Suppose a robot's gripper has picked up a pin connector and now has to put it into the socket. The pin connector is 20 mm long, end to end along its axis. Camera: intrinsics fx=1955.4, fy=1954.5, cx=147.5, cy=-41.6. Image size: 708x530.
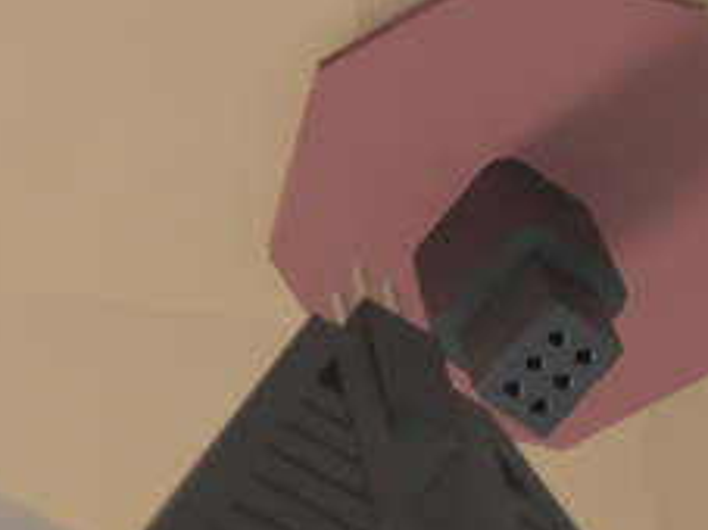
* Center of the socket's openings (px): (548, 374)
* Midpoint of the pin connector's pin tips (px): (353, 305)
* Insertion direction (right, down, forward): [0.02, -0.30, 0.95]
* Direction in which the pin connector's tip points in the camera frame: [0.00, -0.33, 0.94]
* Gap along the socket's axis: 2.3 mm
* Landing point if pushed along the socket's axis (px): (351, 289)

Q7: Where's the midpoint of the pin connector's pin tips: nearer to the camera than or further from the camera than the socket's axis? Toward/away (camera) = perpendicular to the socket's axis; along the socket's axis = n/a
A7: Nearer

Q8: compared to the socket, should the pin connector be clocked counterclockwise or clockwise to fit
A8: clockwise

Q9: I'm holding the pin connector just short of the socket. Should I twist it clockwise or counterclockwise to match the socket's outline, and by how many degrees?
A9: Clockwise, 3.7 degrees.

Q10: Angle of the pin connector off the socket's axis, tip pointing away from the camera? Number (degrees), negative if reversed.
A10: -1.8

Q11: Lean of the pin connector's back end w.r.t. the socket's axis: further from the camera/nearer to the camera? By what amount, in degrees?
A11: Further, 1.8°

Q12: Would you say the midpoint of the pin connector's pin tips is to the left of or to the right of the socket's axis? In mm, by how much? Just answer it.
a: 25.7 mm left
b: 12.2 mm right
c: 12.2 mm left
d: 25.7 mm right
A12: c

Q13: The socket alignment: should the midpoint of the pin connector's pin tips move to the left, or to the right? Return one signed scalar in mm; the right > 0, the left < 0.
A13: 12.2
